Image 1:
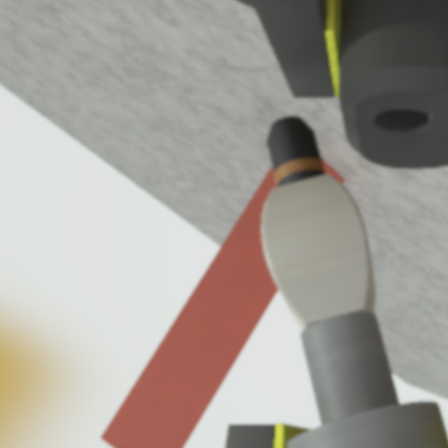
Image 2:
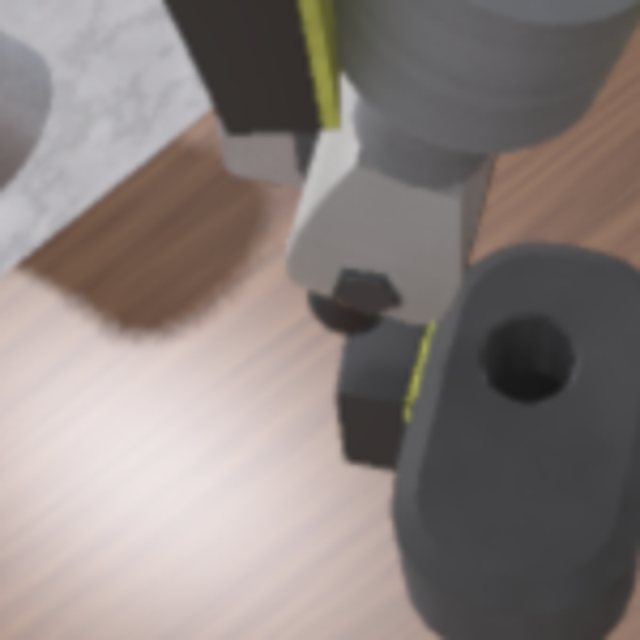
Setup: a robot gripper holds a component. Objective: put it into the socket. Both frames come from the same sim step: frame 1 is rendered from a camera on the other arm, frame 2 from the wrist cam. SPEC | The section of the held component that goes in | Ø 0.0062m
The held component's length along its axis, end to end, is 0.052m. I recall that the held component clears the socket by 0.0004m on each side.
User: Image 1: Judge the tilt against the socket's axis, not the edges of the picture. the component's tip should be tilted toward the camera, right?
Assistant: yes
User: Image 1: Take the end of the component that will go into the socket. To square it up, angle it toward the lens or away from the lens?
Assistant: Toward the lens
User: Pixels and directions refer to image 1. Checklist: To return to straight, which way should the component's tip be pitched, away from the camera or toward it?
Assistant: The tip should be pitched 5.6° toward the camera.
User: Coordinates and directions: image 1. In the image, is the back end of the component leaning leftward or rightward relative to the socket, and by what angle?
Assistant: Rightward, 15.0°
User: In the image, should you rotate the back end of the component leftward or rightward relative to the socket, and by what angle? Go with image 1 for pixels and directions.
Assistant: Leftward, 15.0°
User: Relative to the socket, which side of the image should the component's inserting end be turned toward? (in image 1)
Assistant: Right
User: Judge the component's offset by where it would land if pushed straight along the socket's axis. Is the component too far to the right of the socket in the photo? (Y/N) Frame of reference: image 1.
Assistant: N
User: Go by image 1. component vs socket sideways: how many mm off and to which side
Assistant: 14.6 mm, left
